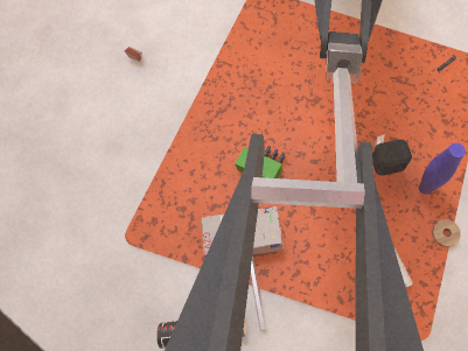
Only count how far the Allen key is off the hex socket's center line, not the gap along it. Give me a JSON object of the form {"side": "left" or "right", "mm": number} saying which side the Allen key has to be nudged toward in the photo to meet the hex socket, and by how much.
{"side": "right", "mm": 1.1}
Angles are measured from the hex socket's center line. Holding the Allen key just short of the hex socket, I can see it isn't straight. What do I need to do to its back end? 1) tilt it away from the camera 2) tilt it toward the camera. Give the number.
2
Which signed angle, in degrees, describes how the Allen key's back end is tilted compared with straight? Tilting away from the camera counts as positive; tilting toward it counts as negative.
+3°
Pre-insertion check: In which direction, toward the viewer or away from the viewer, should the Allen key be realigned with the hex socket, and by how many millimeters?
Away from the viewer, 1.2 mm
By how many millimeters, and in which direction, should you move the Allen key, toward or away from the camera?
1.2 mm away from the camera
